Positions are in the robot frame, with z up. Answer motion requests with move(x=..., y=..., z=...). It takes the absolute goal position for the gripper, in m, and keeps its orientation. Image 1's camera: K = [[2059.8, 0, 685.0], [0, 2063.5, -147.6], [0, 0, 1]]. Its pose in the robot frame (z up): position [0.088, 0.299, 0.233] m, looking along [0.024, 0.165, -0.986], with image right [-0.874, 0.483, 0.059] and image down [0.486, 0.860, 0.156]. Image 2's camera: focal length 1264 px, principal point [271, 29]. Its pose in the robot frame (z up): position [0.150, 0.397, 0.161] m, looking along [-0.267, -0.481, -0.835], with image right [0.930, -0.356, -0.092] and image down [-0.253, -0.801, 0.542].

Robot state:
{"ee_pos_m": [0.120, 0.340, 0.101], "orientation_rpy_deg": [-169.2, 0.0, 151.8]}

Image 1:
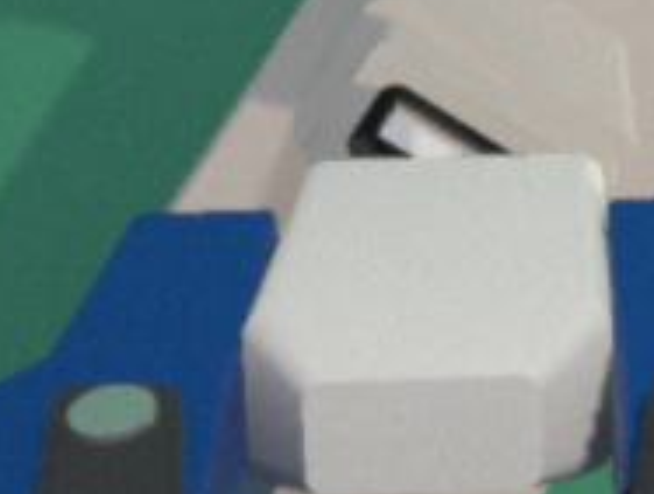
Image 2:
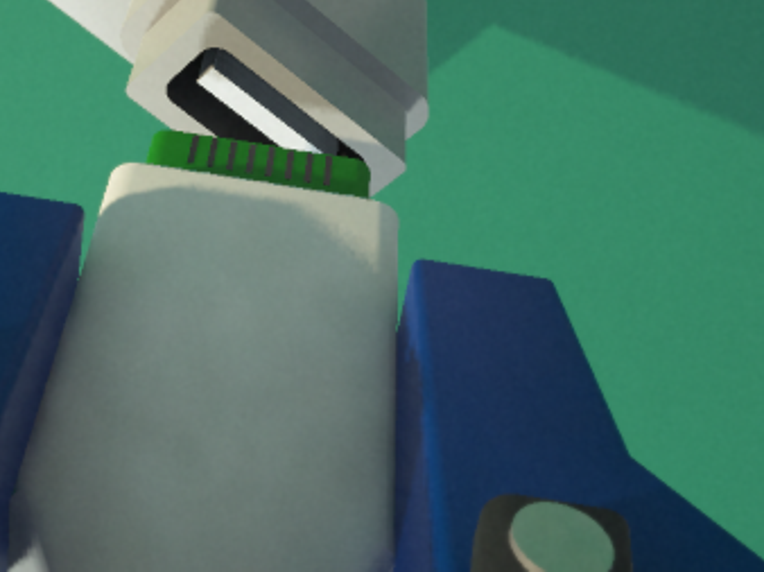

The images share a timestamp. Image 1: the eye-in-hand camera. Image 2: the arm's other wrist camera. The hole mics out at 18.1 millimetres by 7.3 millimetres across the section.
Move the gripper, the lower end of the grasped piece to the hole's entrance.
move(x=0.120, y=0.340, z=0.095)
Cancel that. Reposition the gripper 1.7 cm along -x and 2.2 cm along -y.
move(x=0.103, y=0.318, z=0.101)
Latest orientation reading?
[-169.2, 0.0, 151.8]
